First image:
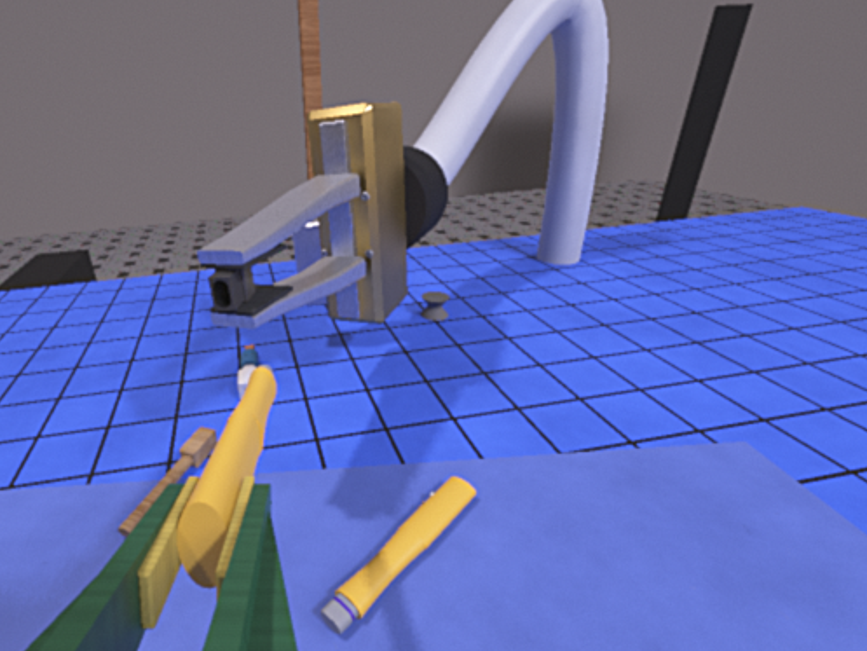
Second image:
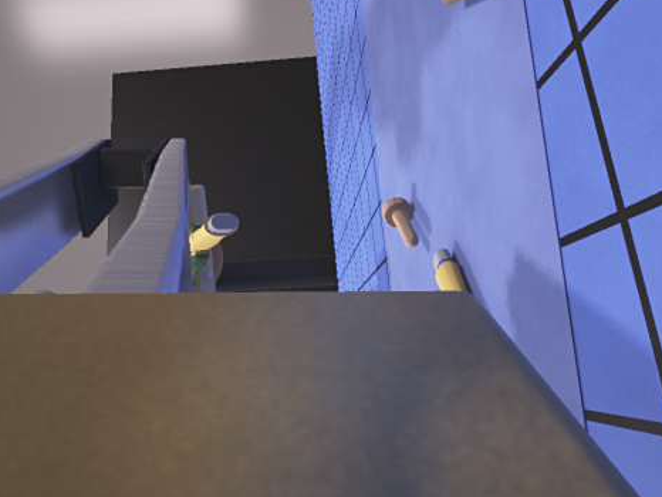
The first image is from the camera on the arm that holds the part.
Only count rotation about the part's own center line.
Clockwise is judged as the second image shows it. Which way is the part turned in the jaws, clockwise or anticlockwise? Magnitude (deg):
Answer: clockwise, 6 degrees

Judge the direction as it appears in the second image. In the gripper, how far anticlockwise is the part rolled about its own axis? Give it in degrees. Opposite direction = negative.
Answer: -6

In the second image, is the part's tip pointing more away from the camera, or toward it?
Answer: toward
